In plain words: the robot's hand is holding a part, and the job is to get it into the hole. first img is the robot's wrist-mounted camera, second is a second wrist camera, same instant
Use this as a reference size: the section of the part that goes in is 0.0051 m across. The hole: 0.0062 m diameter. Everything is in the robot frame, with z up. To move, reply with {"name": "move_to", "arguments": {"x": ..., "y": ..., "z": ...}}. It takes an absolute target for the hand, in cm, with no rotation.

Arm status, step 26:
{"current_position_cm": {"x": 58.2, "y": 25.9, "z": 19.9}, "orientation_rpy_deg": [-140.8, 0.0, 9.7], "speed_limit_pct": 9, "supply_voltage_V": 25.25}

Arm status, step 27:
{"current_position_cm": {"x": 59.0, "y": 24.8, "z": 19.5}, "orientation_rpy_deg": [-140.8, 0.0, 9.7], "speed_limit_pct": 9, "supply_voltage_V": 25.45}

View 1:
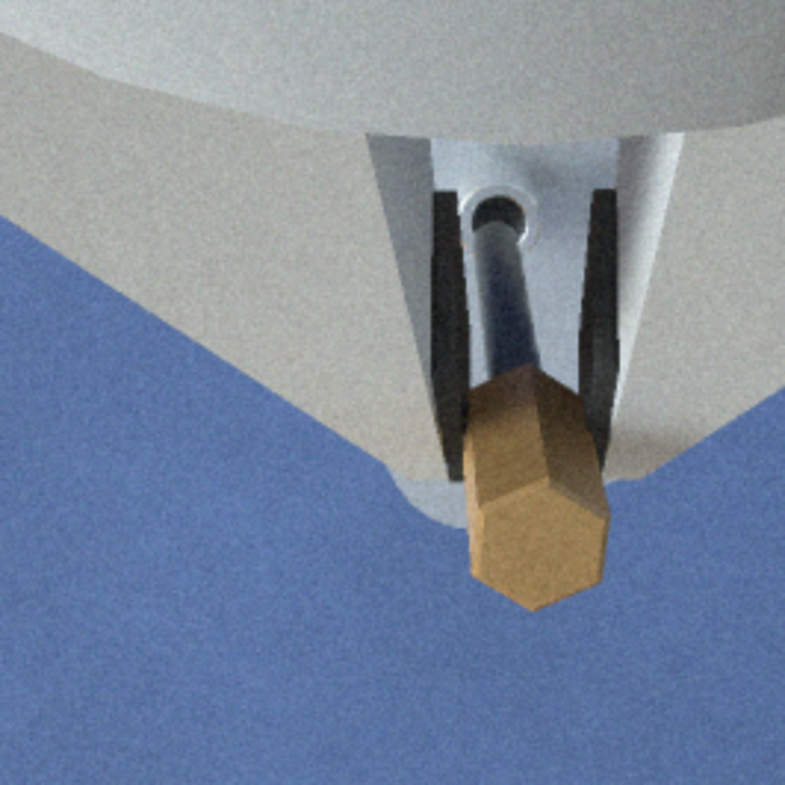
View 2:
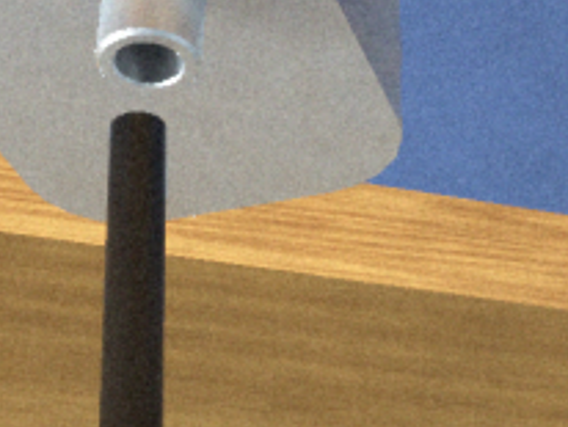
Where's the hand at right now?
{"x": 59.0, "y": 24.8, "z": 19.5}

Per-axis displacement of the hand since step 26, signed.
{"x": 0.8, "y": -1.1, "z": -0.4}

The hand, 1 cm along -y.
{"name": "move_to", "arguments": {"x": 59.0, "y": 23.8, "z": 19.5}}

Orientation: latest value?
[-140.8, 0.0, 9.7]
